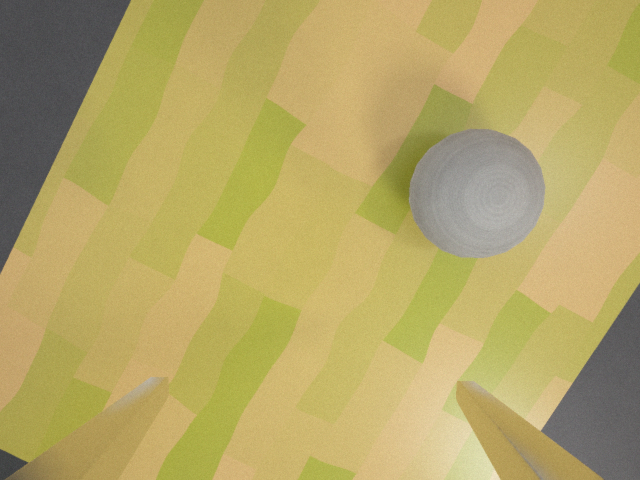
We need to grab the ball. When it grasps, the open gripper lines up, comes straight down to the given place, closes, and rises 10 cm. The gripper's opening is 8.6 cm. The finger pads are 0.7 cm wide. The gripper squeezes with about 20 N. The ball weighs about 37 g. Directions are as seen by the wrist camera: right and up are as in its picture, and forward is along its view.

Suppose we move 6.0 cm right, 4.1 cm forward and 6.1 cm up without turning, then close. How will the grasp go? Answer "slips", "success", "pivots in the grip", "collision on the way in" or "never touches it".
success

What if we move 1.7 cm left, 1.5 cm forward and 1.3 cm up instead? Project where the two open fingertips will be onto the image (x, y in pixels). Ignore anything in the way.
(133, 333) and (392, 336)

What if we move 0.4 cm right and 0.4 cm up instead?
(180, 371) and (468, 375)

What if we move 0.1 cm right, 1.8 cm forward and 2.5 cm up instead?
(188, 296) and (443, 299)
